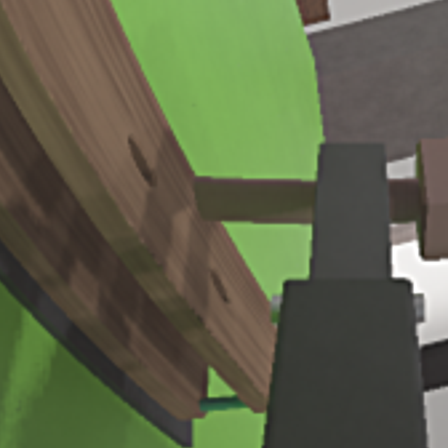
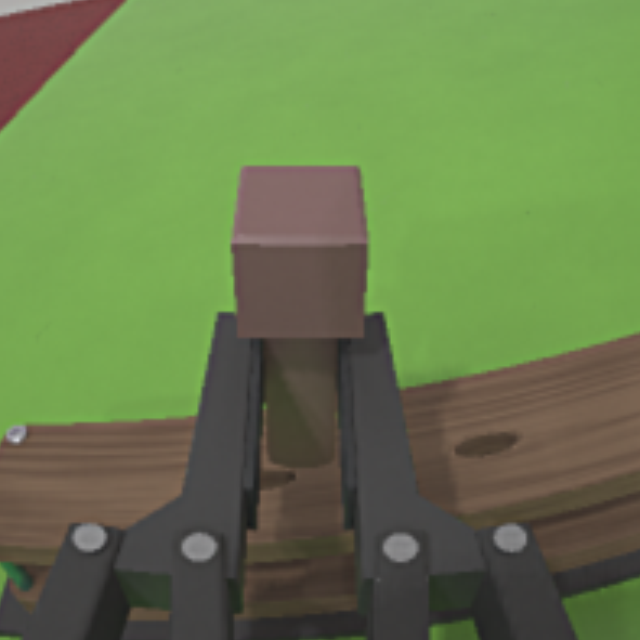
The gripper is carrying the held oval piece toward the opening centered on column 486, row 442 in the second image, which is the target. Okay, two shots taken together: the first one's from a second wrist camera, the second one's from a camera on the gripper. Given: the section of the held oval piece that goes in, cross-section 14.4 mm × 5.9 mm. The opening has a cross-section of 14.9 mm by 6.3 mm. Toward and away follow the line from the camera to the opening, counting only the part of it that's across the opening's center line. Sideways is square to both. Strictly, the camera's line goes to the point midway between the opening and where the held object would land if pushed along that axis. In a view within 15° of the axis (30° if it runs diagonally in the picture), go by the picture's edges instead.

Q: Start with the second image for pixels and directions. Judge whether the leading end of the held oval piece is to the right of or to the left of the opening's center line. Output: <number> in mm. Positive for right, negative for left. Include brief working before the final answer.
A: Leading end at (301, 457), opening at (486, 442)
Gap along the axis ≈ 9.9 mm
Pushed straight in, it lands at (310, 484)
Its miss has a component of 182.0 px left
Scale that way ≈ 4.53 px/mm
Offset = 182.0 / 4.53 = 40.2 mm
Final answer: -40.2
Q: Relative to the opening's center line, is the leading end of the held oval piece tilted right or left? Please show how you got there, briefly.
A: Leading end at (301, 457)
50 mm back along its center line: (300, 298)
If it were straight, that would be at (245, 279)
The difference has a component of 53.8 px right
At about 5.65 px/mm, that's 53.8 / 5.65 = 9.5 mm
Its back end leans asin(9.5 / 50) = 11° that way, so its leading end points left
Final answer: Left
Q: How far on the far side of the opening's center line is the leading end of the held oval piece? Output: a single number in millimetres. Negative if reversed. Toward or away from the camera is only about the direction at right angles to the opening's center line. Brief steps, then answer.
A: The second image: leading end at (301, 457), opening at (486, 442)
The first image: leading end at (199, 198), opening at (220, 285)
Let g be the gap along the axis, d the offset away from the second image's camera, and s the offset to the right in the second image
s ≈ -40.2 mm
In the second image it looks 0.1 mm out along the axis: 0.65 g + 0.75 d + 0.13 s = 0.1
In the first image it looks -1.1 mm out along the axis: 0.95 g + 0.17 d + 0.26 s = -1.1
Solving: g = 10.1 mm, d = -1.7 mm
Final answer: -1.7
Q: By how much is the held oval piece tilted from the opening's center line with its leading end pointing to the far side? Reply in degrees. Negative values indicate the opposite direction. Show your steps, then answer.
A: If it were straight, the held oval piece would be seen about 43° from end-on
It's seen about 34° from end-on
Its back end leans 43 - 34 = 9° to the near side, so its leading end points to the far side
Final answer: 9
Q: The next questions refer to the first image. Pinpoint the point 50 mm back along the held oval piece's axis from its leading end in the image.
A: (419, 200)
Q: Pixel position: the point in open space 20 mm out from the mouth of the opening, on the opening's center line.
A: (290, 273)
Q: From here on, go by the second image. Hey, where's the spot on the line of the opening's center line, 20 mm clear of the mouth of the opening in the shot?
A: (480, 382)
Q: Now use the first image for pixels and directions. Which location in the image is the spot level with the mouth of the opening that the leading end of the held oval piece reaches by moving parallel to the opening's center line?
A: (160, 205)
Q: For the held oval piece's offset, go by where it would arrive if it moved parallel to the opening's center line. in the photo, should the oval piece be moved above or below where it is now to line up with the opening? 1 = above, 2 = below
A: 2
